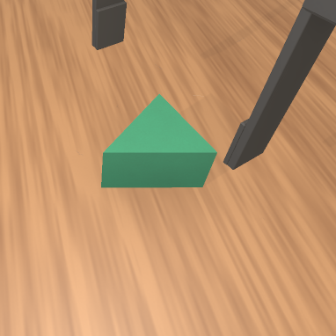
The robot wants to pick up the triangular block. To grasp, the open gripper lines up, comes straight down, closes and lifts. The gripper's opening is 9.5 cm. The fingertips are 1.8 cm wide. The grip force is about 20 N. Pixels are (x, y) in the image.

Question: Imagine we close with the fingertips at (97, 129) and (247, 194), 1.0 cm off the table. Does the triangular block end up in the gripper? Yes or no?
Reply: Yes
